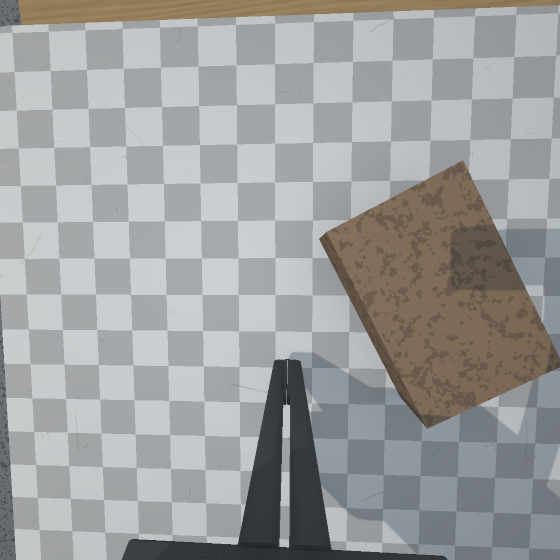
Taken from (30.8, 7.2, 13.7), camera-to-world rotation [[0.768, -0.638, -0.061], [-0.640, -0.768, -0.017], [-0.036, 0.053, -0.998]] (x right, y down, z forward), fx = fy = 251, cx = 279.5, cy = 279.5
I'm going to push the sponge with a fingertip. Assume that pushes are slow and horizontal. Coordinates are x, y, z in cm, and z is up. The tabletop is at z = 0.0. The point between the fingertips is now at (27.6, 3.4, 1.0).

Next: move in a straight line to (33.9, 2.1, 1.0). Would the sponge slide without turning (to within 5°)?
Yes.

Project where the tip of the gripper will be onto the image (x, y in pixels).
(400, 305)

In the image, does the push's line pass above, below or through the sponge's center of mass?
Through it
